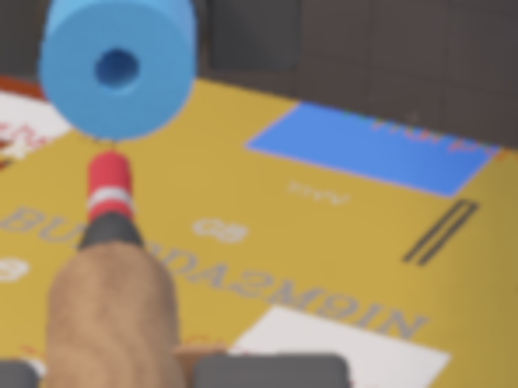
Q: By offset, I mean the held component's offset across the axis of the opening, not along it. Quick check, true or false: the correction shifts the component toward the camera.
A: True
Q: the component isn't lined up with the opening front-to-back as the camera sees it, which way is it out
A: back, away from the camera
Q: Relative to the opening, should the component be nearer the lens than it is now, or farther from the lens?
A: Nearer
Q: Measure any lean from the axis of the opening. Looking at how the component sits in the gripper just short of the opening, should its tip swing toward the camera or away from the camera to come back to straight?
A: Its tip should swing 2° away from the camera.
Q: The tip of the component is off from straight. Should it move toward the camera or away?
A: away
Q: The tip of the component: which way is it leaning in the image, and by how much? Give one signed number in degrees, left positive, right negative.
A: 3°
